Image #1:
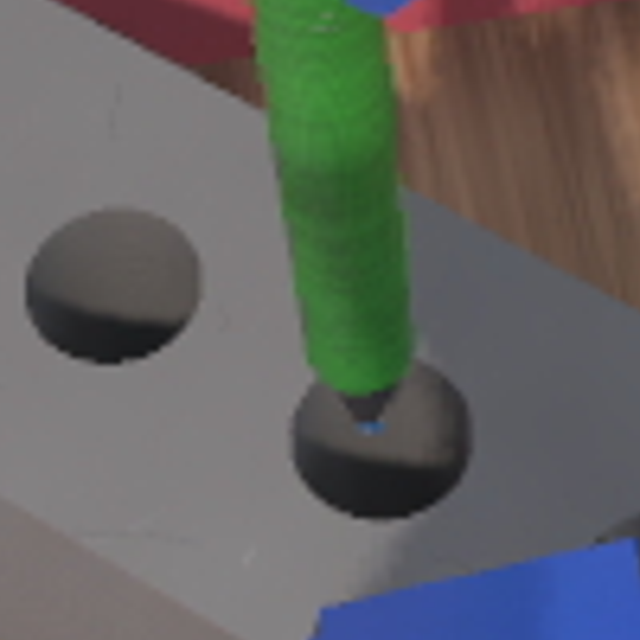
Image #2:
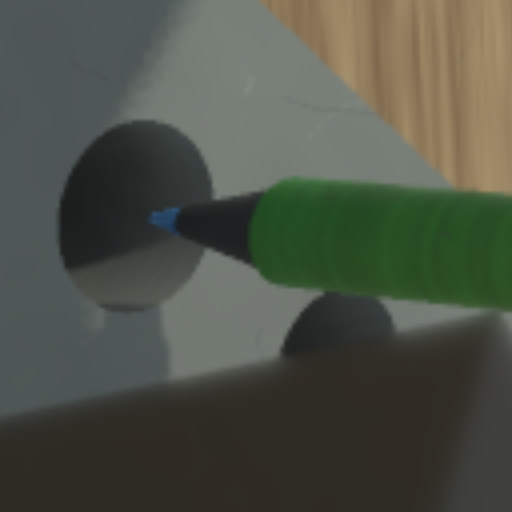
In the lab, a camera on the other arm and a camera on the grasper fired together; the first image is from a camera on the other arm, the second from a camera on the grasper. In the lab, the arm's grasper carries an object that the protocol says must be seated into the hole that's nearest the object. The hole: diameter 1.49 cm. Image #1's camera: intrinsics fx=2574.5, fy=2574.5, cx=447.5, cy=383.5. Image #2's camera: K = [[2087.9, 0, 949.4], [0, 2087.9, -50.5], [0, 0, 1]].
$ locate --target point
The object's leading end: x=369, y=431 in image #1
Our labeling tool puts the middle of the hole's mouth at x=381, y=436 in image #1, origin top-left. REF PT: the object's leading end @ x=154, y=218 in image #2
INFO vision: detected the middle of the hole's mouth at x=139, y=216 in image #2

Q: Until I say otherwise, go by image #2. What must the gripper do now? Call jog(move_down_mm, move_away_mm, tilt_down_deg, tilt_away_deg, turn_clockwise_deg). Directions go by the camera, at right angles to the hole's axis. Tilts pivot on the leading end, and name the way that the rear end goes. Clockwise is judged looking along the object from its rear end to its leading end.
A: jog(-0.1, -1.0, 0, 0, 0)
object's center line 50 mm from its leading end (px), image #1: x=325, y=77
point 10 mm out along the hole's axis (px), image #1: x=375, y=379
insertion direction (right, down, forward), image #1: [0.02, 0.46, 0.89]
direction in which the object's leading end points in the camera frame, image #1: [0.03, 0.46, 0.89]
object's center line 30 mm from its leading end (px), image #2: x=453, y=247
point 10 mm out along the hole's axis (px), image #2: x=232, y=224
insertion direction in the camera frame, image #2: [-0.88, 0.00, 0.47]
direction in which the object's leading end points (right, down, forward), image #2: [-0.88, -0.01, 0.47]
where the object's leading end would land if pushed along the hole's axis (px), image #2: x=148, y=217
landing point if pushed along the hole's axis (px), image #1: x=369, y=434
